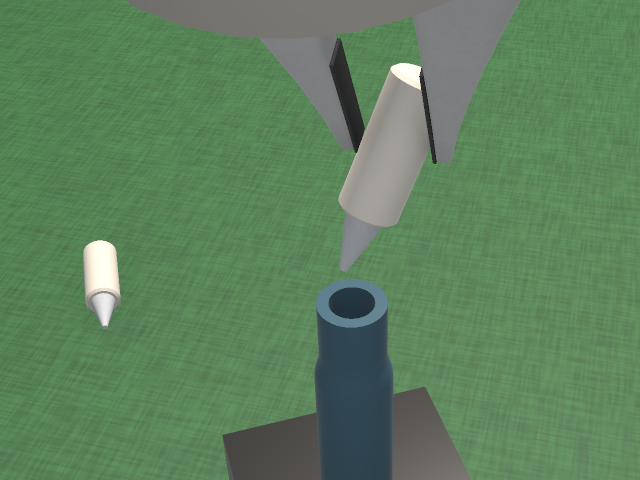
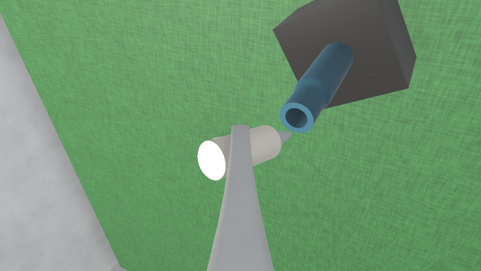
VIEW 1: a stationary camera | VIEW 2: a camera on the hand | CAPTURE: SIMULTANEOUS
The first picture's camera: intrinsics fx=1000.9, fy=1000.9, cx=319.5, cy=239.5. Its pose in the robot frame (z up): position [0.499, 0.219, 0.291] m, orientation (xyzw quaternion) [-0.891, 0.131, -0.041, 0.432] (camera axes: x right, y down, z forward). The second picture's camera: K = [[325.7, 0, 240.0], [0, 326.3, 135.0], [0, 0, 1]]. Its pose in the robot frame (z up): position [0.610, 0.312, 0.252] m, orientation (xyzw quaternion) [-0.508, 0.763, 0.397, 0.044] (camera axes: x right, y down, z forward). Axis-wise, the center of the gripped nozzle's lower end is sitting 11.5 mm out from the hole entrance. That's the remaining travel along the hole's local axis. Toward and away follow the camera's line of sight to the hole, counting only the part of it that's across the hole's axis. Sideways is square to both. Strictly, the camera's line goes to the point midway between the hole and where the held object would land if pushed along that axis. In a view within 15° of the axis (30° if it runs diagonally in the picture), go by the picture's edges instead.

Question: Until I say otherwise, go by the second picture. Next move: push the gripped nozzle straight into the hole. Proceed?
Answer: No. Swing the gripped nozzle's tail end 22° right and 11° away from the camera, pivoting on its tip. Shift the gripped nozzle 1.6 mm left and 1.1 mm towards the camera. Then slide it straight in.

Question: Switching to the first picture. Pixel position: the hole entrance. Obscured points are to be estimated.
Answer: (351,302)

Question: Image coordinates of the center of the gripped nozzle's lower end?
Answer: (343,269)

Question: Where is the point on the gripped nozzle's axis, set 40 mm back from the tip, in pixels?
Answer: (405,121)

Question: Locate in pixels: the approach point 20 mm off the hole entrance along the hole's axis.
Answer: (350,239)

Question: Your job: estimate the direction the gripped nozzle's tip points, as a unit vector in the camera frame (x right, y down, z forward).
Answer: [-0.33, 0.84, 0.44]

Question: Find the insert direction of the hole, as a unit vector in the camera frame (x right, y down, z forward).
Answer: [0.04, 0.78, 0.62]

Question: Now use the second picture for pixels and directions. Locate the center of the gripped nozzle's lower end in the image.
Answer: (289,134)

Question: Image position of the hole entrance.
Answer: (296,118)

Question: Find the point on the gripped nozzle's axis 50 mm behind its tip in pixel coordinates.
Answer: (211,160)

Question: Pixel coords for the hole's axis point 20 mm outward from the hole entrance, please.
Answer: (280,141)

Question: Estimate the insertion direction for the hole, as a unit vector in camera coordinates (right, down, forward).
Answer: [0.47, -0.56, 0.68]

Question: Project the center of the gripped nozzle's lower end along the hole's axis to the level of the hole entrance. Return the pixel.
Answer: (298,121)

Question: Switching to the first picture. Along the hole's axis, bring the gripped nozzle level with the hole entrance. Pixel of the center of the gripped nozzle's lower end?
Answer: (344,304)

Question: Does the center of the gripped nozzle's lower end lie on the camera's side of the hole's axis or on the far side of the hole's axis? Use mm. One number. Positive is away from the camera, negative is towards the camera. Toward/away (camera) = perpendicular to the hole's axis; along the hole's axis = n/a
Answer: -0.6

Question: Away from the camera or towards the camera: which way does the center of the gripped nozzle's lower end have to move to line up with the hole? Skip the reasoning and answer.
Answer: Away
